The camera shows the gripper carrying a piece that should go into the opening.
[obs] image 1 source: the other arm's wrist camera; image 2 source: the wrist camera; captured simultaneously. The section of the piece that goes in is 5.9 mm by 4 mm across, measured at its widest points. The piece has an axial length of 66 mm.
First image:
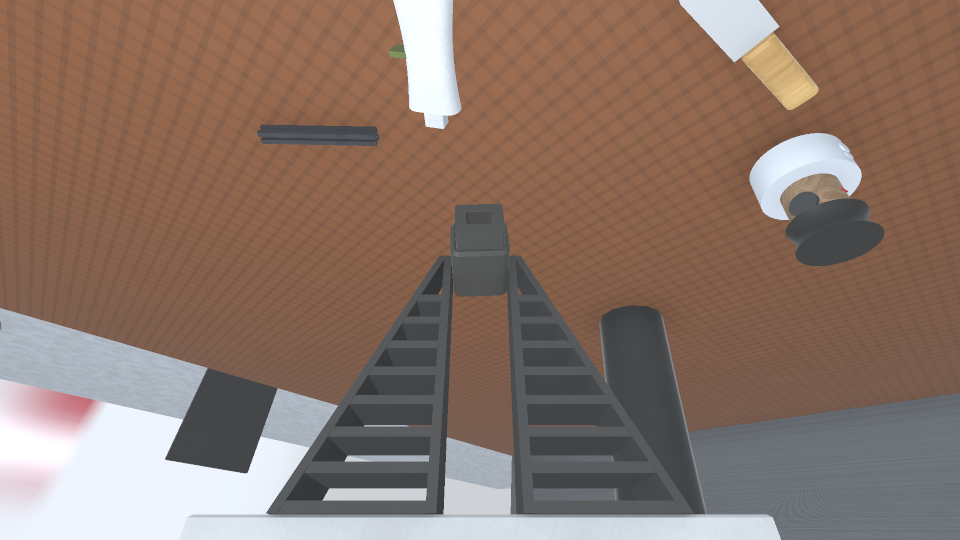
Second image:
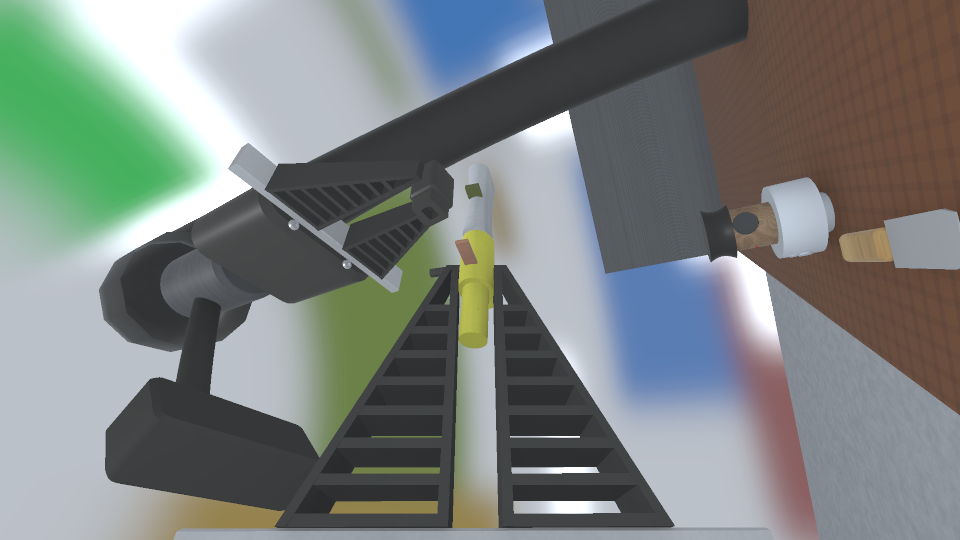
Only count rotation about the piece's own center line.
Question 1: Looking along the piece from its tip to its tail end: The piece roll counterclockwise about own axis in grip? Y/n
No
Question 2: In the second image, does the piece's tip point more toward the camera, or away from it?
Away
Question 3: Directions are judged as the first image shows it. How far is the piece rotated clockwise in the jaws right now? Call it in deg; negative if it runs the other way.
-15
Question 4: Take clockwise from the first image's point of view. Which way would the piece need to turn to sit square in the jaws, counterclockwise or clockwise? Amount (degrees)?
15 deg clockwise
